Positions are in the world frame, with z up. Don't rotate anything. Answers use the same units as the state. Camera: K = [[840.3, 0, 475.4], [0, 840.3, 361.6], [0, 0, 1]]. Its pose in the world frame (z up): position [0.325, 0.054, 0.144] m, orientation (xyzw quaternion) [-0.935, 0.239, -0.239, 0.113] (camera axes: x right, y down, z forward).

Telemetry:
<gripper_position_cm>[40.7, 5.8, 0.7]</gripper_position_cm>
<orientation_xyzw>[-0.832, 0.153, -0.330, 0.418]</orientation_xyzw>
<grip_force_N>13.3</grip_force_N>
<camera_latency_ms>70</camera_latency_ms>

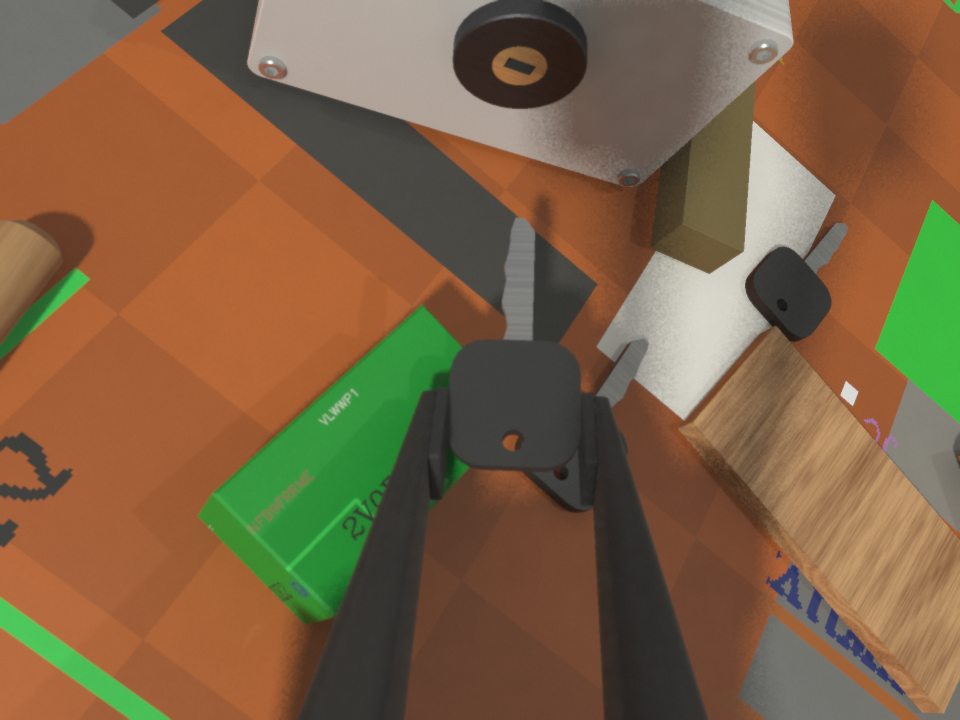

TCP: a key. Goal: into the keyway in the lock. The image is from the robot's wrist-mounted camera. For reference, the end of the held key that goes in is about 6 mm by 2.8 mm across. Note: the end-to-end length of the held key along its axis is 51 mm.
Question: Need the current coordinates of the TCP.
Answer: [40.7, 5.8, 0.7]
